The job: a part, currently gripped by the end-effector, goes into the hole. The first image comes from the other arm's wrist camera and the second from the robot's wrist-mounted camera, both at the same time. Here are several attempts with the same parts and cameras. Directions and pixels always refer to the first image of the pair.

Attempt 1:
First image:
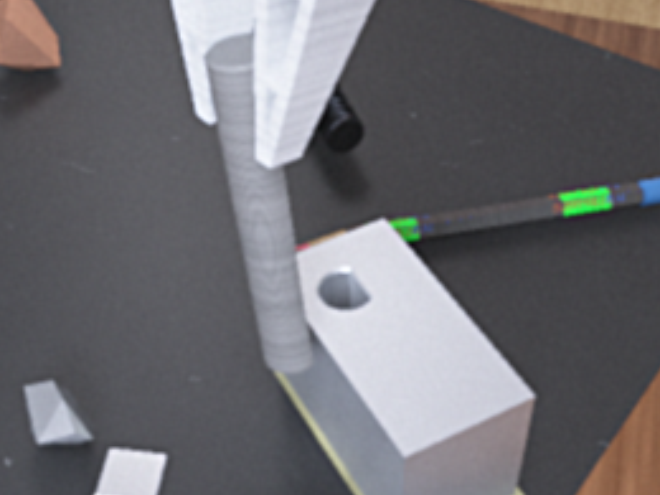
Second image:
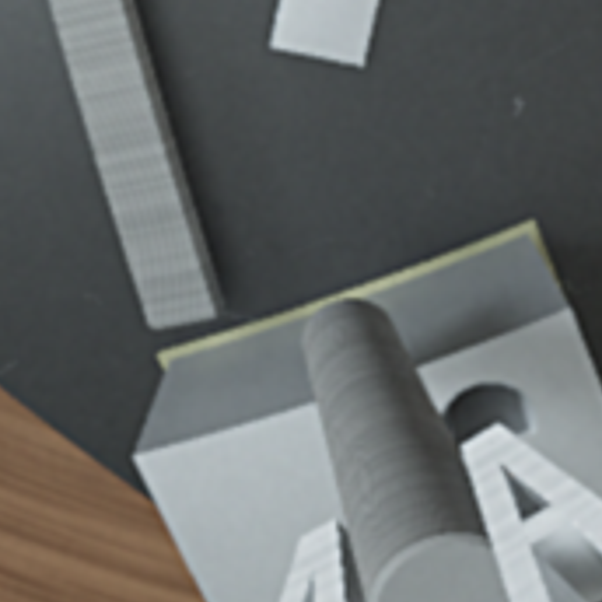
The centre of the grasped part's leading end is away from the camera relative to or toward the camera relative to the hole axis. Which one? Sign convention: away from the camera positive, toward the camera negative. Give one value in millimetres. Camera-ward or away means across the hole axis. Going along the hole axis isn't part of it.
-23.4
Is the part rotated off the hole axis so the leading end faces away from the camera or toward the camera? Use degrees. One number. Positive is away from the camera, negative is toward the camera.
-6
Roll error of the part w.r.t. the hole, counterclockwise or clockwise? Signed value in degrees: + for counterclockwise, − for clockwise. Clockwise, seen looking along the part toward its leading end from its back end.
-13

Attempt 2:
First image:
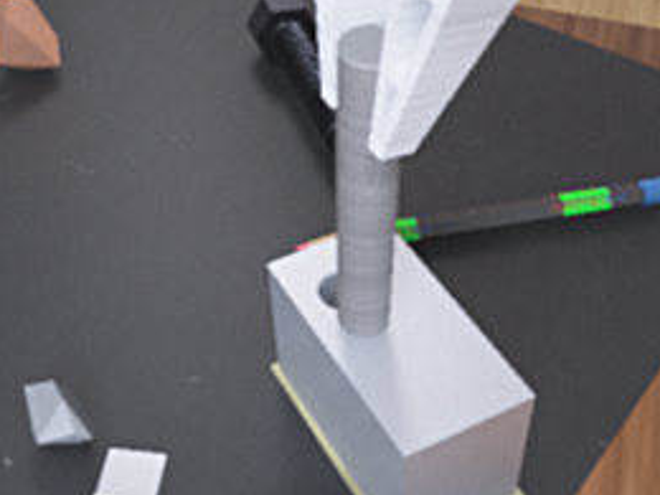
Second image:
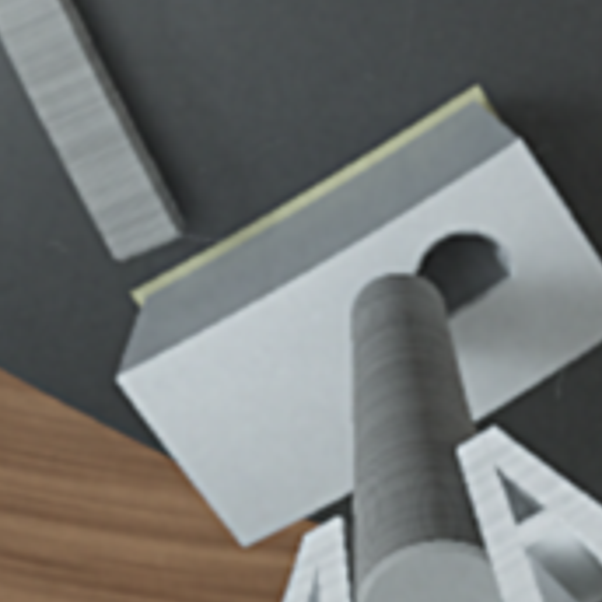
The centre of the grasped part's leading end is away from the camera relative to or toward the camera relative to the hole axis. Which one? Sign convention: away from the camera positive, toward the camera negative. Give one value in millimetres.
-10.9
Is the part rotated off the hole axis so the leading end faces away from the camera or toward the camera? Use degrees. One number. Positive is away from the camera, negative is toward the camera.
3
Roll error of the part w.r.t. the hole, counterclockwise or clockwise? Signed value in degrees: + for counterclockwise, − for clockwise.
0

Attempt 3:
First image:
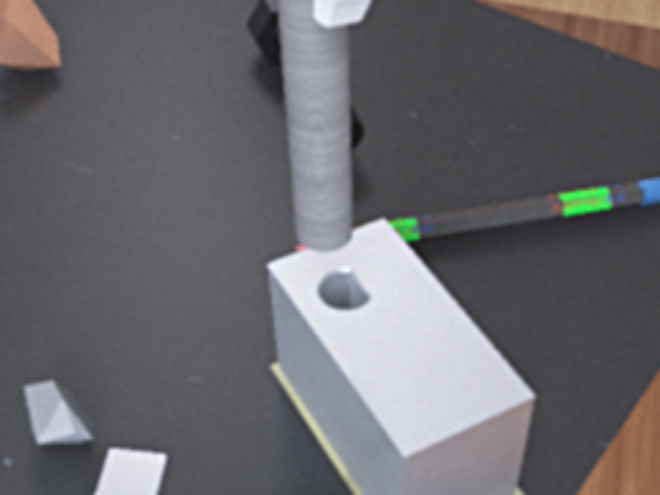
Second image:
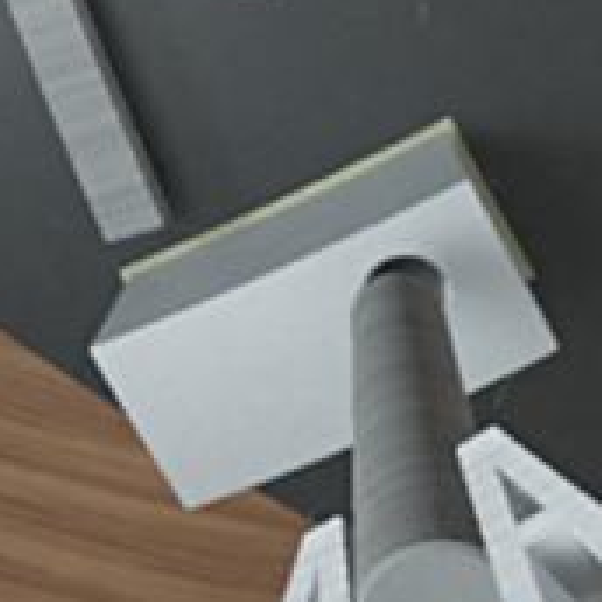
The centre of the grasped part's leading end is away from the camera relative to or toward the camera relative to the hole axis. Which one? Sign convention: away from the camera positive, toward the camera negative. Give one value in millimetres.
-2.6
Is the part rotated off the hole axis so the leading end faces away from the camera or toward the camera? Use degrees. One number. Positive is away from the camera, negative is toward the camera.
0
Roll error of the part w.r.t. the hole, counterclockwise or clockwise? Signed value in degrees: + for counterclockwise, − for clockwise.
8
